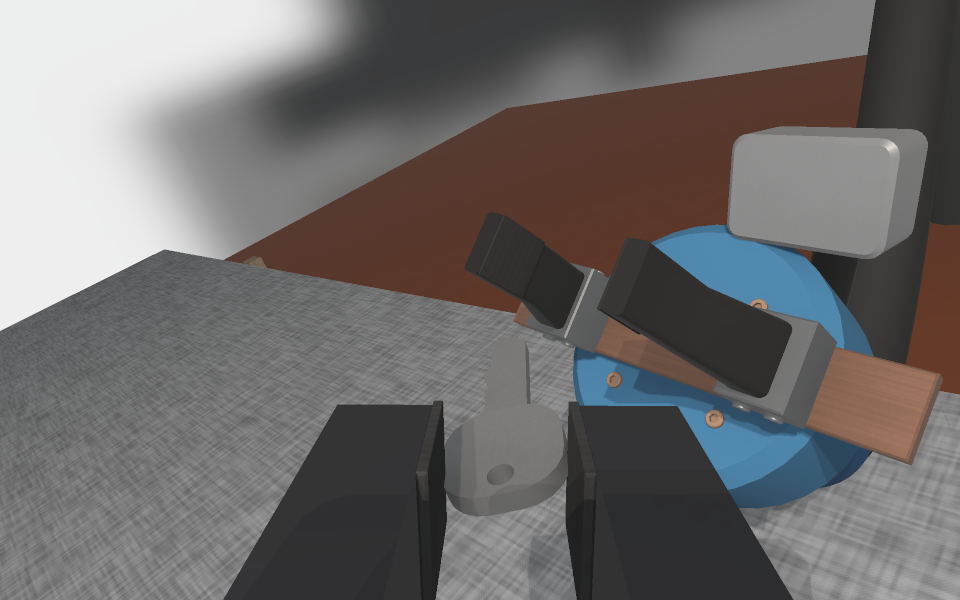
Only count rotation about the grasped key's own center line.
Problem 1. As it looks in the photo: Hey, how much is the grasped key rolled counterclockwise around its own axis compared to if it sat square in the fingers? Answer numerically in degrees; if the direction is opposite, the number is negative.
+17

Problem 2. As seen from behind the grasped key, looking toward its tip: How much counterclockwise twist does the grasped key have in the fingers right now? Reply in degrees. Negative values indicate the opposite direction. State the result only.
+17

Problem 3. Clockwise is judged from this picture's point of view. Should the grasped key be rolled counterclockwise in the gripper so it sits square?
no

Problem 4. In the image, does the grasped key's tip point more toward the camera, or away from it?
away
